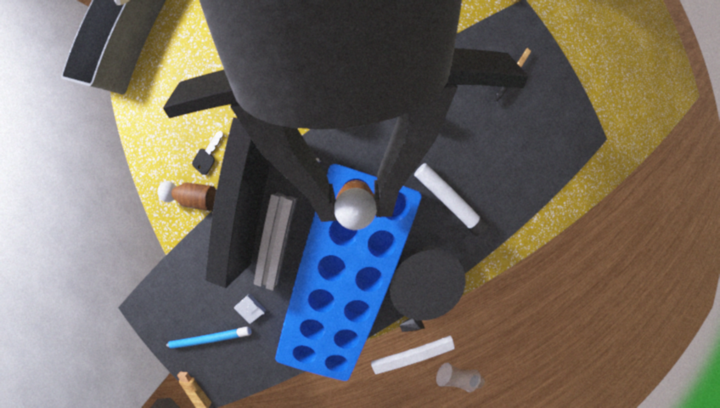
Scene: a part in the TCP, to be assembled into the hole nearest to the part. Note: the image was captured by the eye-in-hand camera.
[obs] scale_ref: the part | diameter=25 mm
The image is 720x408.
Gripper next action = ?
It's lined up and straight, so guide it straight in.
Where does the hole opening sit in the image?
(356, 193)
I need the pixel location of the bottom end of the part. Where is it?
(356, 197)
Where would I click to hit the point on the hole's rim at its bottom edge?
(356, 208)
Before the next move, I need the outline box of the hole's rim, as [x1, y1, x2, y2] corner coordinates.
[341, 178, 370, 208]
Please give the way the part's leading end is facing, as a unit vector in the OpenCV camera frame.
[-0.02, -0.11, 0.99]
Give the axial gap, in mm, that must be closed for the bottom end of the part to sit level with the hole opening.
Can't tell exactly when looking along the axis: roughly 20 to 44 mm. A side view would settle it.
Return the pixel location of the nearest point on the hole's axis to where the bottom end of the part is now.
(355, 197)
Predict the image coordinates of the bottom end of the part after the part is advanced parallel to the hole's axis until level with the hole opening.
(356, 193)
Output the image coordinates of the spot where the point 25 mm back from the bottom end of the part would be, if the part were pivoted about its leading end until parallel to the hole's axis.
(356, 201)
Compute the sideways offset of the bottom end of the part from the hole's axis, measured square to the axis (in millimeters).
0.1
